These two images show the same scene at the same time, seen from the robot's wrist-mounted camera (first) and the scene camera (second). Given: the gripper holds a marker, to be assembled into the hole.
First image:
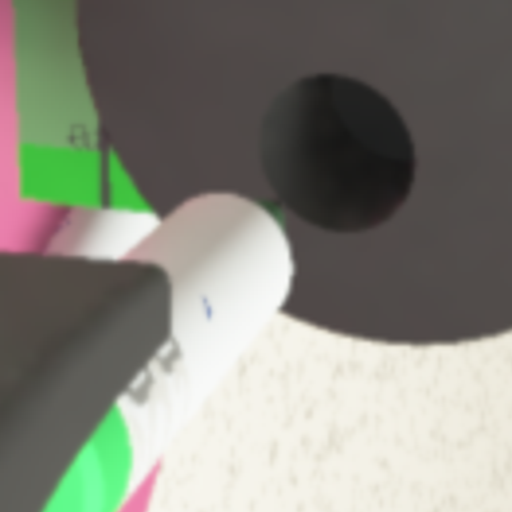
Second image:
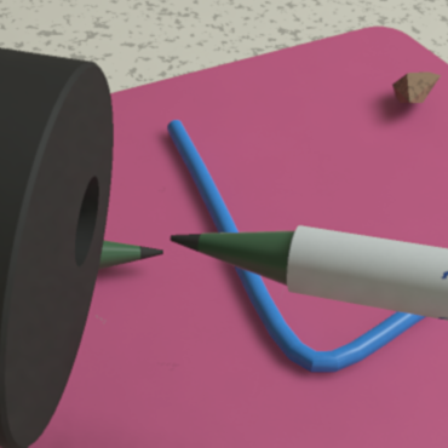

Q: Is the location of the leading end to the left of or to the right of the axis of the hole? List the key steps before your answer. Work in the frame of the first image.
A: Leading end at (278, 206), hole at (335, 153)
Gap along the axis ≈ 17.9 mm
Pushed straight in, it lands at (326, 158)
Its miss has a component of 9.3 px to the left
Scale that way ≈ 8.15 px/mm
Offset = 9.3 / 8.15 = 1.1 mm
=> left
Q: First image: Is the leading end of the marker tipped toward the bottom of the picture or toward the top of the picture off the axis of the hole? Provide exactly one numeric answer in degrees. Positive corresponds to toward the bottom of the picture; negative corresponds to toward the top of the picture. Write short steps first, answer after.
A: Leading end at (278, 206)
30 mm back along its center line: (214, 271)
If it were straight, that would be at (177, 304)
The difference has a component of 37.4 px toward the top of the picture
At about 10.0 px/mm, that's 37.4 / 10.0 = 3.7 mm
Its back end leans asin(3.7 / 30) = 7° that way, so its leading end points toward the bottom of the picture
=> 7
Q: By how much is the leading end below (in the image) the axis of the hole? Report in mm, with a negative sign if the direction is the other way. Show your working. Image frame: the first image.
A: Leading end at (278, 206), hole at (335, 153)
Gap along the axis ≈ 17.9 mm
Pushed straight in, it lands at (326, 158)
Its miss has a component of 6.8 px toward the bottom of the picture
Scale that way ≈ 8.13 px/mm
Offset = 6.8 / 8.13 = 0.8 mm
=> 0.8
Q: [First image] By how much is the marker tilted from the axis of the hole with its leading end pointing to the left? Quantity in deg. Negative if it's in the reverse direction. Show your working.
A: Leading end at (278, 206)
30 mm back along its center line: (214, 271)
If it were straight, that would be at (177, 304)
The difference has a component of 35.2 px to the right
At about 9.82 px/mm, that's 35.2 / 9.82 = 3.6 mm
Its back end leans asin(3.6 / 30) = 7° that way, so its leading end points to the left
=> 7
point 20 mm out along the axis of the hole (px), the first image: (281, 206)
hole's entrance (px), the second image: (87, 221)
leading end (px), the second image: (170, 237)
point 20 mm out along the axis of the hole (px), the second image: (180, 238)
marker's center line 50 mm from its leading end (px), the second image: (417, 279)
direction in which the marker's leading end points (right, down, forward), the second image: [-0.93, -0.12, 0.35]
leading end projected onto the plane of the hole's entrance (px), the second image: (88, 222)
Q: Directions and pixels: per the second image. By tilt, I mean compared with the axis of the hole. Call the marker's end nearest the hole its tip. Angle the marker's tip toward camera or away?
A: toward
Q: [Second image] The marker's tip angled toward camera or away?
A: away
